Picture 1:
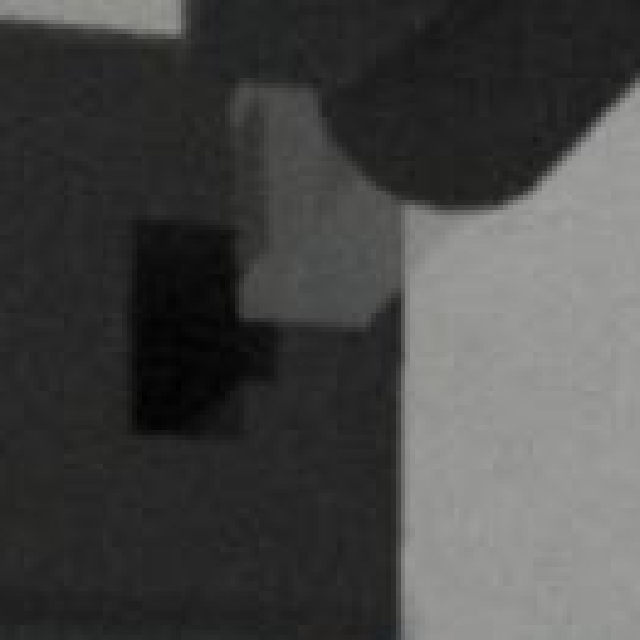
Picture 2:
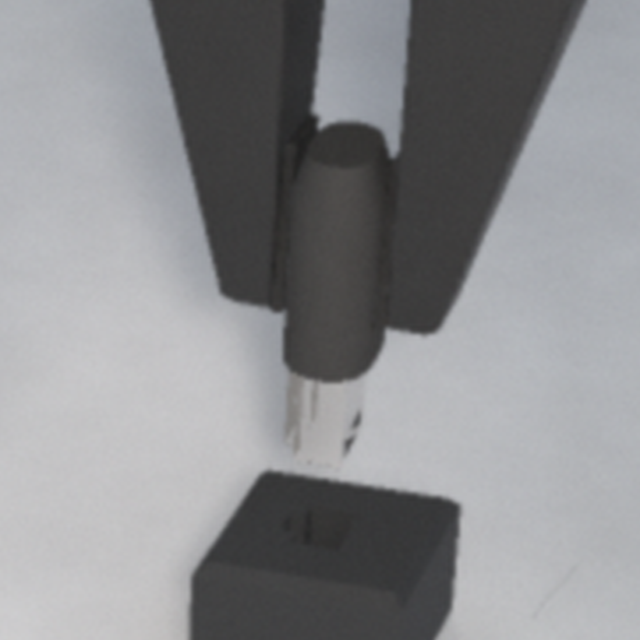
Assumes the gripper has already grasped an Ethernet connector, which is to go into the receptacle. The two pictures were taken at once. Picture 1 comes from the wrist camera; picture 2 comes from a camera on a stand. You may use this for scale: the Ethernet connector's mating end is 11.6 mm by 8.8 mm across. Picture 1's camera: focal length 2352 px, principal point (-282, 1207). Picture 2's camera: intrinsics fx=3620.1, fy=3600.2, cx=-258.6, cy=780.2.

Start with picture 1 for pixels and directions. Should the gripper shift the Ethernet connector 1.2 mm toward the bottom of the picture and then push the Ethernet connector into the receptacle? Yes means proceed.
No. Tilt the Ethernet connector's rear end 8° toward the bottom of the picture, pivoting on its tip. Then make that move, and guide it straight in.
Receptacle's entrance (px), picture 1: (188, 329)
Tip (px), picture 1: (295, 215)
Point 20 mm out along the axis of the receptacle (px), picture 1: (354, 189)
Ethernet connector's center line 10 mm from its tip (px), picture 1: (384, 103)
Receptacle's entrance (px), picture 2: (324, 527)
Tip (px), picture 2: (328, 443)
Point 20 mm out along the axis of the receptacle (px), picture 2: (333, 398)
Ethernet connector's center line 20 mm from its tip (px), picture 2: (335, 320)
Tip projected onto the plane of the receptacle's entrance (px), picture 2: (322, 531)
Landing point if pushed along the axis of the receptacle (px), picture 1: (188, 308)
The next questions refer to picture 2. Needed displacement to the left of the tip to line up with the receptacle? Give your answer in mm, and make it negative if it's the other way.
-0.3
